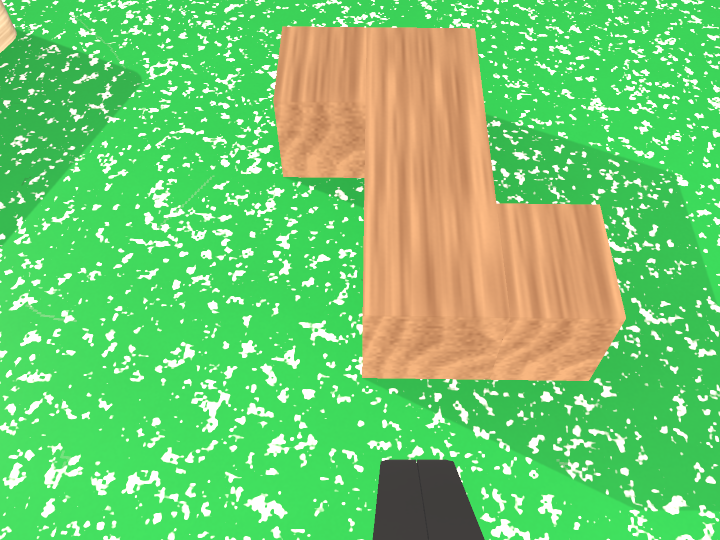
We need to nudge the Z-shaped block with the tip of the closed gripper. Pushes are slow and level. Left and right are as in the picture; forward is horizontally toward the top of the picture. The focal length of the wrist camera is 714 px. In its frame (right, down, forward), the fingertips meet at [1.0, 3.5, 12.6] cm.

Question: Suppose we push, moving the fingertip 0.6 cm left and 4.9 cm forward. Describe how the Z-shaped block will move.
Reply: It slides, and turns clockwise by about 5° (seen from above).

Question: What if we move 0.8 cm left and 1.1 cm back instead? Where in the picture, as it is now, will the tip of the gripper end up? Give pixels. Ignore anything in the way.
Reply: [368, 535]

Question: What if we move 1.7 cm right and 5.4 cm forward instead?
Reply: [484, 227]

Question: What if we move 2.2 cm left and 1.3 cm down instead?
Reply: [296, 491]

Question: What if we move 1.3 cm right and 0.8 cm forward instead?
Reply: [485, 426]
